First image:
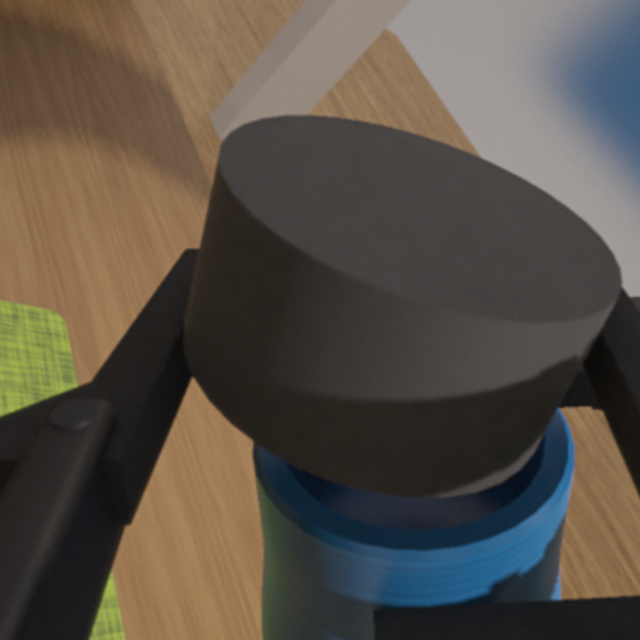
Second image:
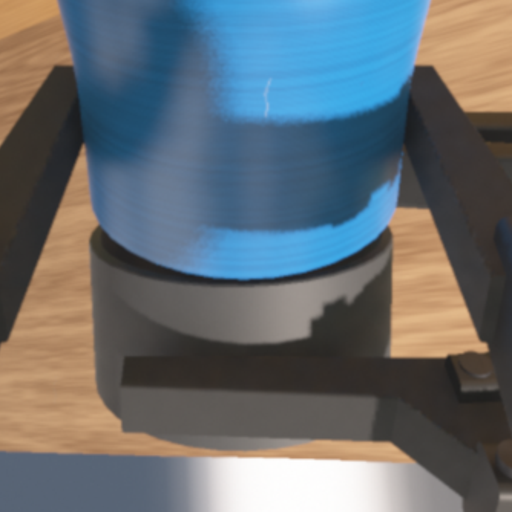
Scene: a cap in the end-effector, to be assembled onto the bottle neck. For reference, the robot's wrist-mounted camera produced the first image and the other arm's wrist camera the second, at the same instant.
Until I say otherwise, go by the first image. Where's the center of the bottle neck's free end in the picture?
[412, 427]

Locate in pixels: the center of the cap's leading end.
[368, 357]

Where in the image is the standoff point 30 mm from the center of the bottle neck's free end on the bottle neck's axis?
[415, 256]

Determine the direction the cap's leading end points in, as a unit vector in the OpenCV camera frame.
[-0.29, 0.83, 0.48]

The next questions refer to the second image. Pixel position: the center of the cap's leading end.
[241, 228]

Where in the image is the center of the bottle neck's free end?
[243, 185]

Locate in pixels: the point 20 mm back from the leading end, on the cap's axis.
[242, 332]

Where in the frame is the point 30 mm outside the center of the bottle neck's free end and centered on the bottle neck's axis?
[243, 325]

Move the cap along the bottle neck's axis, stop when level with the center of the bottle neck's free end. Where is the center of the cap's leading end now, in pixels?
[240, 165]

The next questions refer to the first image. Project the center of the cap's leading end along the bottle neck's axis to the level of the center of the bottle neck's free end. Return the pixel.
[370, 427]

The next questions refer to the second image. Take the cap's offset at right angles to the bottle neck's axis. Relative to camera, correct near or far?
Near

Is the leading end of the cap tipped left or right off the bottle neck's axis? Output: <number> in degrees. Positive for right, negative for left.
-0.7

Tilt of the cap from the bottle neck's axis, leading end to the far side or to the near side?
far side

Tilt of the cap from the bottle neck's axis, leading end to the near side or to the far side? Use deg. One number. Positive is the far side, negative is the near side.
17.6

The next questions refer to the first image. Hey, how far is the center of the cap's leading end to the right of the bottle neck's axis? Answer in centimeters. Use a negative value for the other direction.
-0.7

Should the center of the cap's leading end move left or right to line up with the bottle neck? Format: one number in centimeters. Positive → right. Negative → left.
0.7
